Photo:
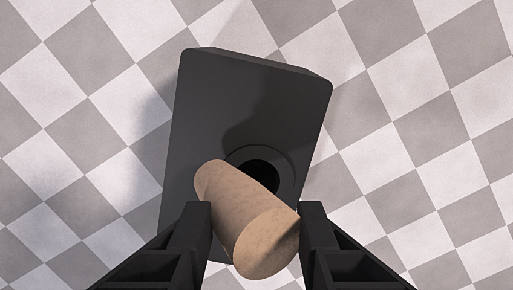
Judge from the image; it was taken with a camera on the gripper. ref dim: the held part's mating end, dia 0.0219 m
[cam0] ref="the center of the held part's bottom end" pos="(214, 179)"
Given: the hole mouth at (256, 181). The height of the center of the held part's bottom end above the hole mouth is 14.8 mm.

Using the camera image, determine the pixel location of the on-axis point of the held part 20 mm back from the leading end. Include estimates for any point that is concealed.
(233, 201)
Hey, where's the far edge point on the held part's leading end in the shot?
(212, 197)
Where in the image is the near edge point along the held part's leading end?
(216, 159)
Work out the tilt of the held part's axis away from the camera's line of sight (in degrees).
32.3
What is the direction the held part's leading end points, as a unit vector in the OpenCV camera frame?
[-0.47, -0.31, 0.83]
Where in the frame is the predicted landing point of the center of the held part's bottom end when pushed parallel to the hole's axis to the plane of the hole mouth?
(218, 165)
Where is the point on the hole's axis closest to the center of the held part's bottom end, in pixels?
(256, 196)
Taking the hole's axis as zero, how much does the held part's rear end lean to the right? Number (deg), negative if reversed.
27.9
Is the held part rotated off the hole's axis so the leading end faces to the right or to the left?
Left
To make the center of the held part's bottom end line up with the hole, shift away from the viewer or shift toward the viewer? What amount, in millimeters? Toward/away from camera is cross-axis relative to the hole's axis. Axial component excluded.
5.3 mm away
